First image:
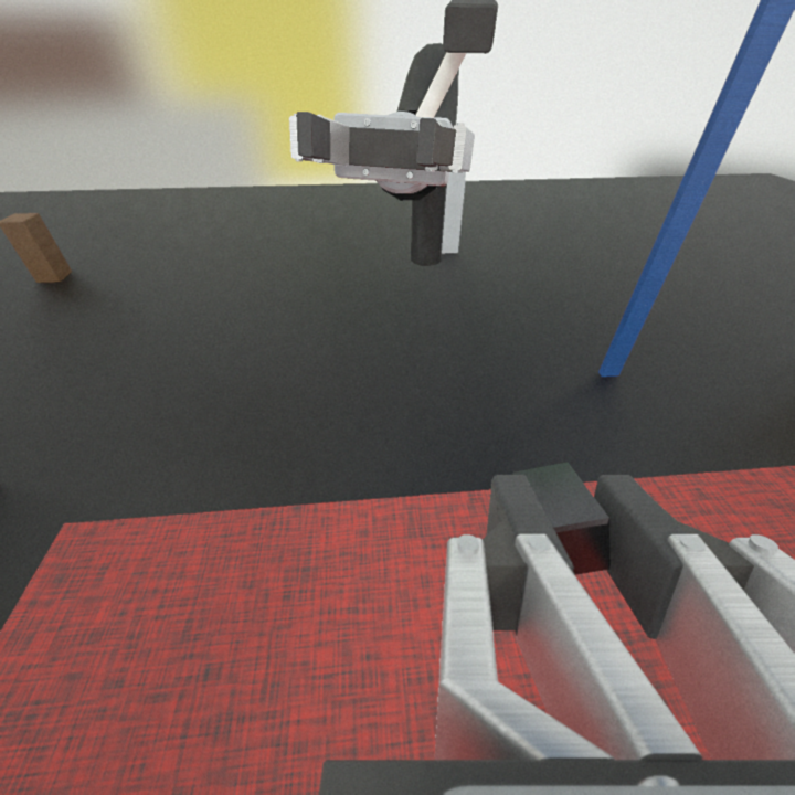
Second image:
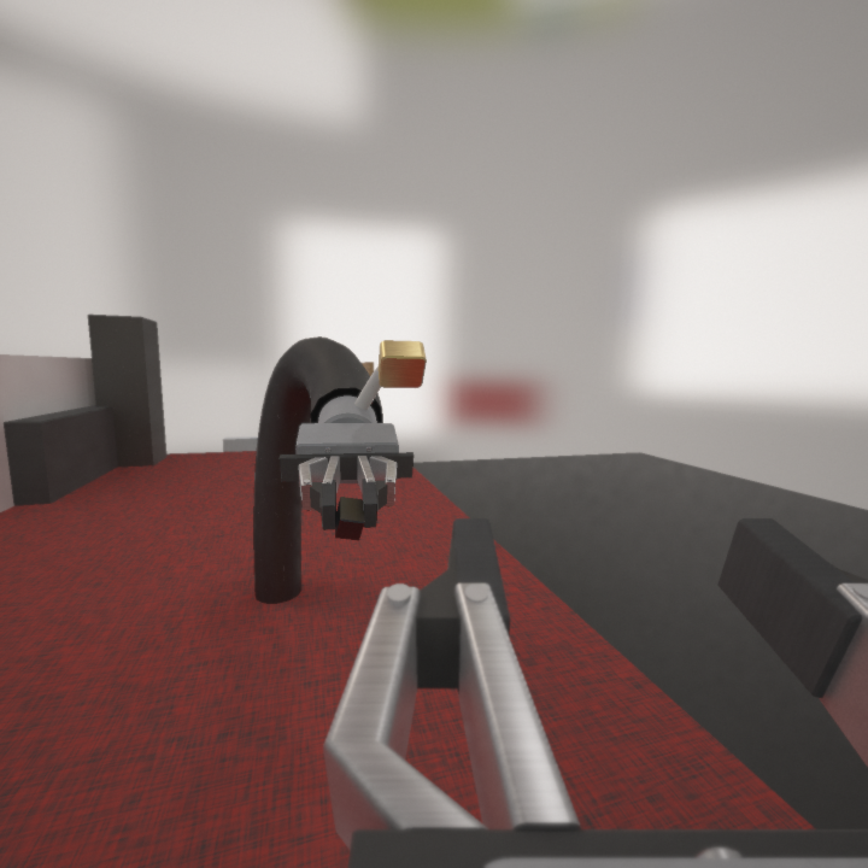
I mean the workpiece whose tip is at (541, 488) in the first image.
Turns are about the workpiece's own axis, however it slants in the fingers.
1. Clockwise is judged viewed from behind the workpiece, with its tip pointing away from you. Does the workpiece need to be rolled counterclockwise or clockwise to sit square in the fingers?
clockwise

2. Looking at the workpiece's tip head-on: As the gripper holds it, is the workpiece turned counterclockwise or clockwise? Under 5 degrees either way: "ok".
clockwise

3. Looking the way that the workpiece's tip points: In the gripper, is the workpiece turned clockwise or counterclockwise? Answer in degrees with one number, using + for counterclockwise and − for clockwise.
12.8

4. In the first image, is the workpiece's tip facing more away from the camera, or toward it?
away
